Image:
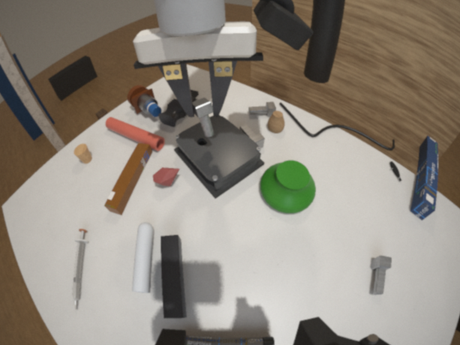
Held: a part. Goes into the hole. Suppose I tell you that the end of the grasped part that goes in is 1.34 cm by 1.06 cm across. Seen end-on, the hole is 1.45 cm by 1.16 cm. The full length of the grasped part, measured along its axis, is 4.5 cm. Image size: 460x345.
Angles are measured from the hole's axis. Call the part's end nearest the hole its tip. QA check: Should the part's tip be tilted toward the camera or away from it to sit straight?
The tip should be tilted 12° away from the camera.
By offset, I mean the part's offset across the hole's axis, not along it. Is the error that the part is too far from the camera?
No
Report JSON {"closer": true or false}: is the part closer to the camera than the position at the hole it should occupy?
{"closer": true}
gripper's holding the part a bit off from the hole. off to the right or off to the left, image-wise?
to the right
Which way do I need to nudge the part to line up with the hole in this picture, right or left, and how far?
Left, 10.6 mm
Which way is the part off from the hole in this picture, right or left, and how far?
Right, 10.6 mm
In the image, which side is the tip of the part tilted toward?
Right
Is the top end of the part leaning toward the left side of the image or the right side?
Left side
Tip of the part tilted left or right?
Right
